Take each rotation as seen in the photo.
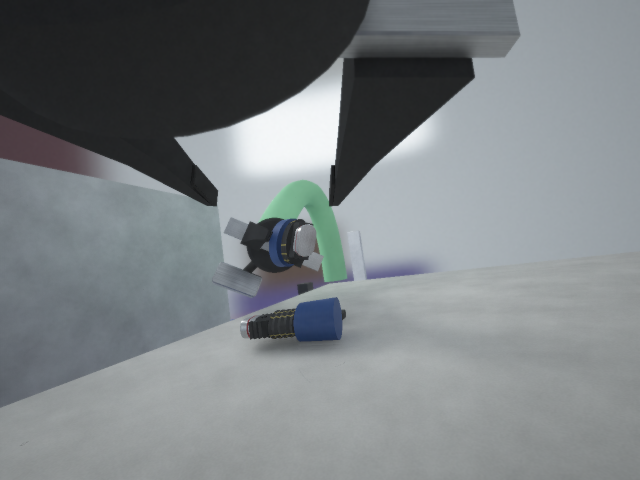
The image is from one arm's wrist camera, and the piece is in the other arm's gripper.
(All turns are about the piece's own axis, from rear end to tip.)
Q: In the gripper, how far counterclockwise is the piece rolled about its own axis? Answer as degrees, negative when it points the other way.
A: 13.5
